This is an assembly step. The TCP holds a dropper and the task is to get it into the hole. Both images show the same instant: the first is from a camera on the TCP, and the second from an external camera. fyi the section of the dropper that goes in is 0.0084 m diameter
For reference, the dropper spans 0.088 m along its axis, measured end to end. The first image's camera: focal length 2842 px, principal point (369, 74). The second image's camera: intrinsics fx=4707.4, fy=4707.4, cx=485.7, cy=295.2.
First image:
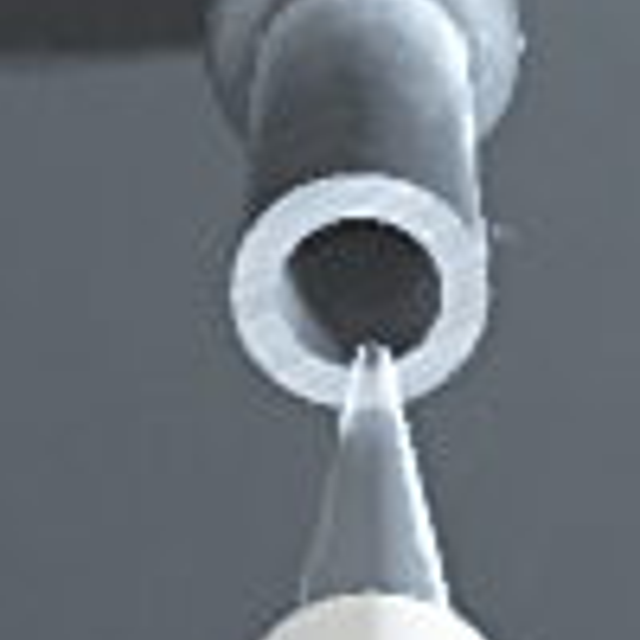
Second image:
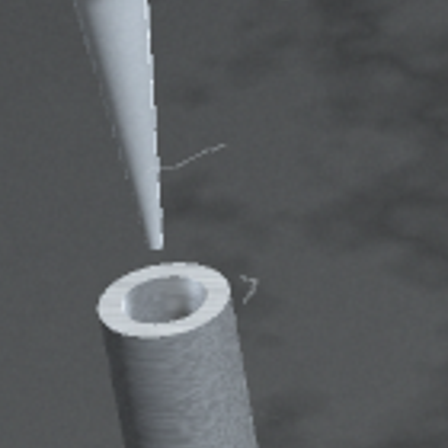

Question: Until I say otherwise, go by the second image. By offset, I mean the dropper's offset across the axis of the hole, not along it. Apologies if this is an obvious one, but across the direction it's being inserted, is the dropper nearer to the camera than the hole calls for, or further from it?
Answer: nearer
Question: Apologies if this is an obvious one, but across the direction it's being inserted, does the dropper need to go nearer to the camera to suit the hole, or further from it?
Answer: further
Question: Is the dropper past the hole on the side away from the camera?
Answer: No
